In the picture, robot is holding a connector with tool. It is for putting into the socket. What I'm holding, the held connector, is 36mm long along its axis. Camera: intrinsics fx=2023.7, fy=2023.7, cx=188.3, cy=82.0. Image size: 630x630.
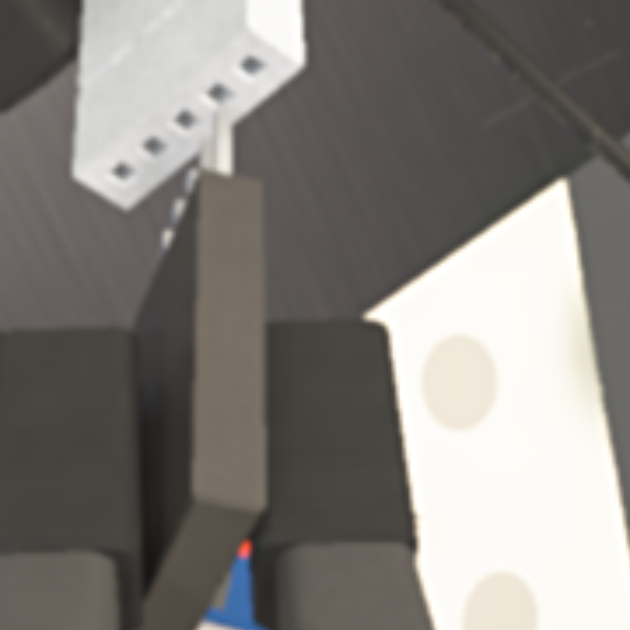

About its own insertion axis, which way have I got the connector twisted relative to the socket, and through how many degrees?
Counterclockwise, through 26 degrees.

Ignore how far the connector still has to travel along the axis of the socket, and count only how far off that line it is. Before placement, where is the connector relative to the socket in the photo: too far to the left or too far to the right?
It's too far to the right.

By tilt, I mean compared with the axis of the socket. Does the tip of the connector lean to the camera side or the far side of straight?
It leans to the camera side, by 2°.

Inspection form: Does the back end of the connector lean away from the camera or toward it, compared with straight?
The back end leans 2° away from the camera.

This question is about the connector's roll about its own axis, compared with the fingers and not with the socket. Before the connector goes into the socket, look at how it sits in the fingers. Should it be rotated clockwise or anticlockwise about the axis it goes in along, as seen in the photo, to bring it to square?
It should be rotated anticlockwise.

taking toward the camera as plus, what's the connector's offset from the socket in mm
-4.9 mm

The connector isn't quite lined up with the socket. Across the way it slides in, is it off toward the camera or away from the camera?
away
